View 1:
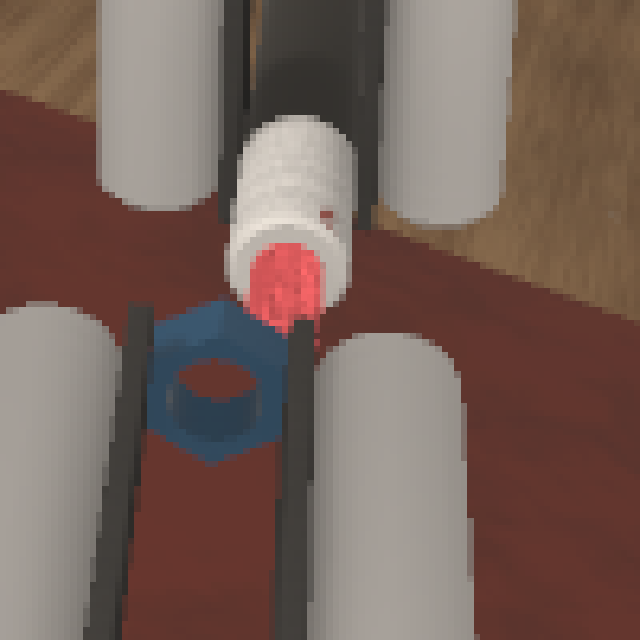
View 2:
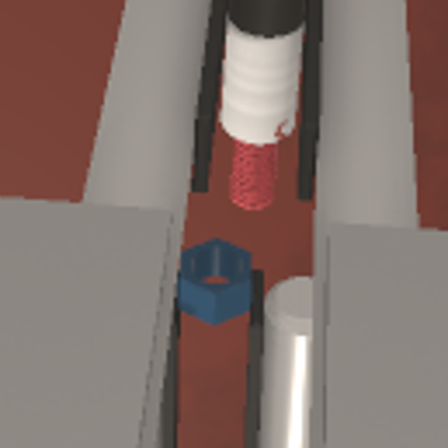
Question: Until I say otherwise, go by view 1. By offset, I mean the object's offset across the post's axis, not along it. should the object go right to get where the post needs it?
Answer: yes

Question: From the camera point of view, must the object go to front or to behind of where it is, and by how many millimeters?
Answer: To behind, 4 mm
